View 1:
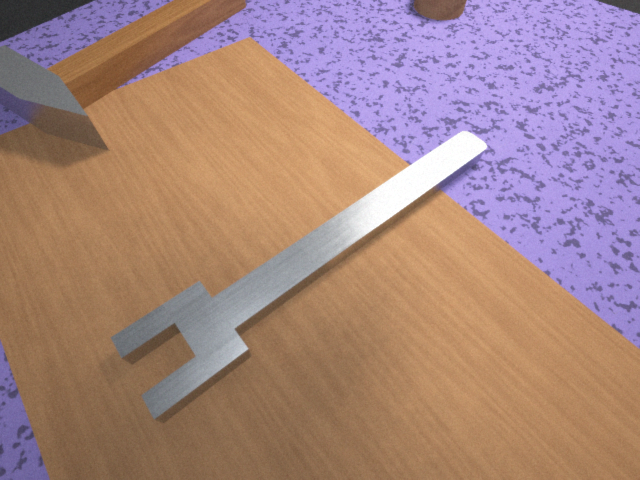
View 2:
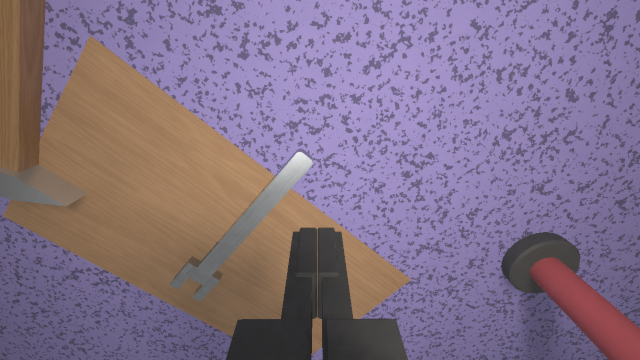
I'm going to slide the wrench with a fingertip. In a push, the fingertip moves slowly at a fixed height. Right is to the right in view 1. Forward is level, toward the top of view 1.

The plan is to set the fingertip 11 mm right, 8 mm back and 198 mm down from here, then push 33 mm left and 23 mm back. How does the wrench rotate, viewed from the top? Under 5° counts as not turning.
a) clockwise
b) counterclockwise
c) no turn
c

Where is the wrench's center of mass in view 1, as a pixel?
(323, 248)
